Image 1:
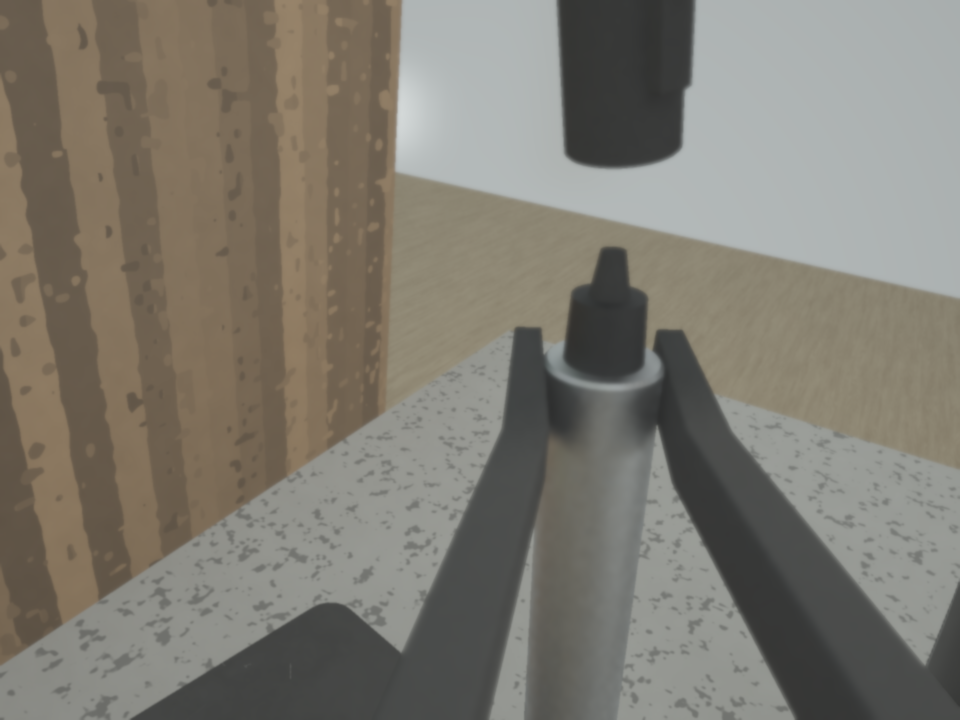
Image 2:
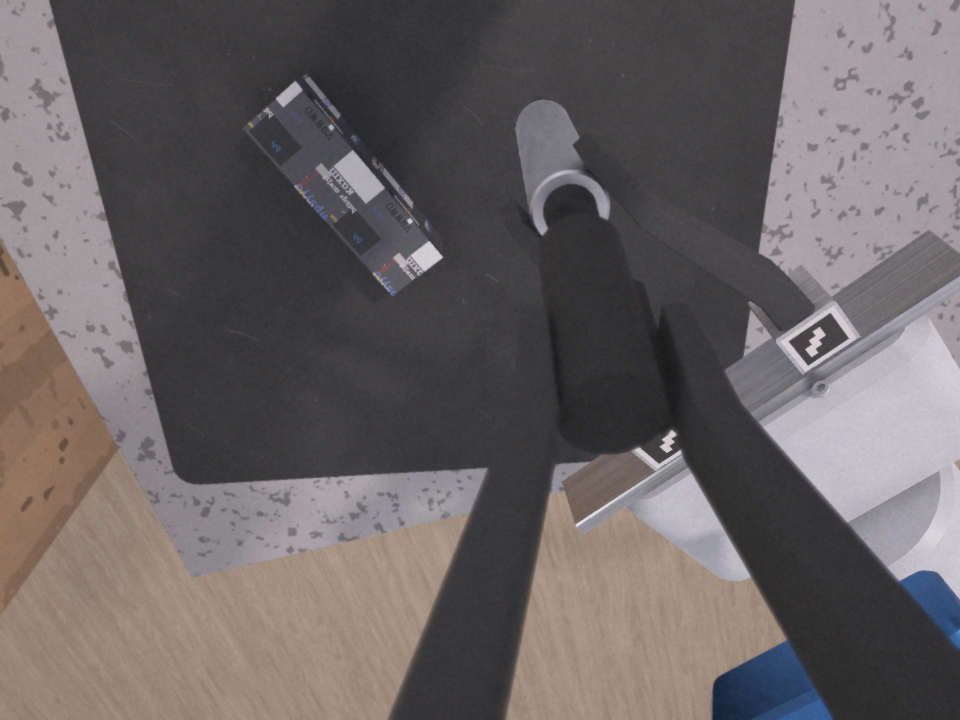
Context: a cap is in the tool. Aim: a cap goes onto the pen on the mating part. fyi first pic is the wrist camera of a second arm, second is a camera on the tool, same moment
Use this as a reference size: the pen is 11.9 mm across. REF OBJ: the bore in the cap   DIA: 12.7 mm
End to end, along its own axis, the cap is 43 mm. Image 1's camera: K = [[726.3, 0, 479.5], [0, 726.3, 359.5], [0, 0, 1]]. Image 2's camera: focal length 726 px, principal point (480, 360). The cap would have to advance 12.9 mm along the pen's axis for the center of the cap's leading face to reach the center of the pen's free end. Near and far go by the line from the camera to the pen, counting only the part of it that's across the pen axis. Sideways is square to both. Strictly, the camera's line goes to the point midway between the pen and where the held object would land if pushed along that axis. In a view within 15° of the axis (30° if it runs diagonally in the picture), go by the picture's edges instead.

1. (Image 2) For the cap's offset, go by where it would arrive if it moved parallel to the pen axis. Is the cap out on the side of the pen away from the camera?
No
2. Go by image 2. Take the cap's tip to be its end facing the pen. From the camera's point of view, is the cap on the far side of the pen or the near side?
The near side
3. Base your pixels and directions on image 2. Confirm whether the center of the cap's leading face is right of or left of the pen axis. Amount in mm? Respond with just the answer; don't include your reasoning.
1 mm left
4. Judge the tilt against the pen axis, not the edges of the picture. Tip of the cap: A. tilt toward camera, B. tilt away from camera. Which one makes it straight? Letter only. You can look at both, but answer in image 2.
B
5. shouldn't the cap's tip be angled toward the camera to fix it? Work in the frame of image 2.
no
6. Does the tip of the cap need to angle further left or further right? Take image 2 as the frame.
Further left
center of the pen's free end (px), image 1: (613, 250)
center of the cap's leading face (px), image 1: (622, 149)
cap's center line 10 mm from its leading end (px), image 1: (622, 69)
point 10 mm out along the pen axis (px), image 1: (620, 175)
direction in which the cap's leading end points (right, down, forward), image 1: [0.11, 0.83, 0.55]
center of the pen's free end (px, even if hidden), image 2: (578, 236)
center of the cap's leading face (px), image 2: (579, 250)
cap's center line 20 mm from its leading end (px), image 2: (592, 315)
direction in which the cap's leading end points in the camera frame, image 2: [0.00, -0.64, 0.77]
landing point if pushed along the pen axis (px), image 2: (572, 226)
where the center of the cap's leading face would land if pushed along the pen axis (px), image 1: (613, 245)
